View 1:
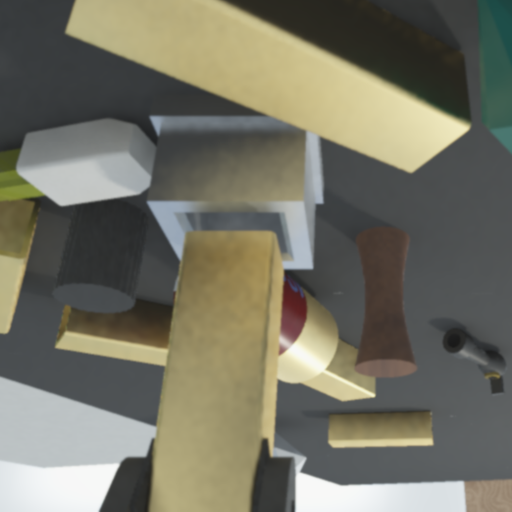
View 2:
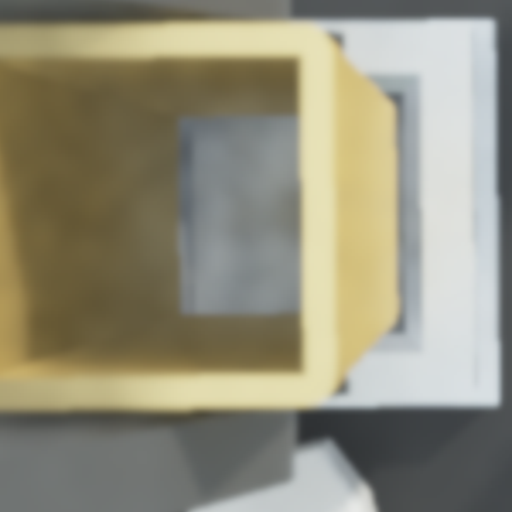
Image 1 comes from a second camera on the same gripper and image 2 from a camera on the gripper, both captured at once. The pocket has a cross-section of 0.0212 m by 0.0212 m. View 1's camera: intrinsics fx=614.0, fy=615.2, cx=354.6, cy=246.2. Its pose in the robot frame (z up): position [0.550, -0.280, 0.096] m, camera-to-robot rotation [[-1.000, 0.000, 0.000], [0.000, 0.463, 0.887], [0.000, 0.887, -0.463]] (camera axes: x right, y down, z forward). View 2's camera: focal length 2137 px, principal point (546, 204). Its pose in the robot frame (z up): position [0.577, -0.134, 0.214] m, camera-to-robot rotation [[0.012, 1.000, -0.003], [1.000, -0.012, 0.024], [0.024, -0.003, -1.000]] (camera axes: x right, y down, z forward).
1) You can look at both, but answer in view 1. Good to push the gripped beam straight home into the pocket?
Yes. It's lined up and straight, so guide it straight in.
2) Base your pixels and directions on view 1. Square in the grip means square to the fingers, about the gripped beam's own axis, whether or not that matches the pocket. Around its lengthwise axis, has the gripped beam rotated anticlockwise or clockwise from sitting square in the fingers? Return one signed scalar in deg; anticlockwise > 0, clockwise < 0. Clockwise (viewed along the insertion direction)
0.0
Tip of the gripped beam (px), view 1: (236, 252)
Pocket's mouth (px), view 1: (238, 238)
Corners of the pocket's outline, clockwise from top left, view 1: (182, 215), (278, 215), (287, 258), (203, 258)
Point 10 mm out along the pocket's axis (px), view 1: (234, 277)
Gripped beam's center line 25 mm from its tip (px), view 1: (226, 356)
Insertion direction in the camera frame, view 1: [0.00, -0.89, 0.46]
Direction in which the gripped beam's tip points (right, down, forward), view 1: [0.00, -0.89, 0.46]
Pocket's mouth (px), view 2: (282, 214)
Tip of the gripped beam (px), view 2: (278, 214)
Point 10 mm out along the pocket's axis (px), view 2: (270, 214)
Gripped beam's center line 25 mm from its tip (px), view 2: (244, 215)
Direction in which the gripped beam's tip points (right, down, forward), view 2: [-0.02, 0.00, 1.00]
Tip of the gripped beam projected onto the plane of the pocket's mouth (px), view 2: (282, 214)
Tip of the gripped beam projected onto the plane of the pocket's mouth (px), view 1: (238, 238)
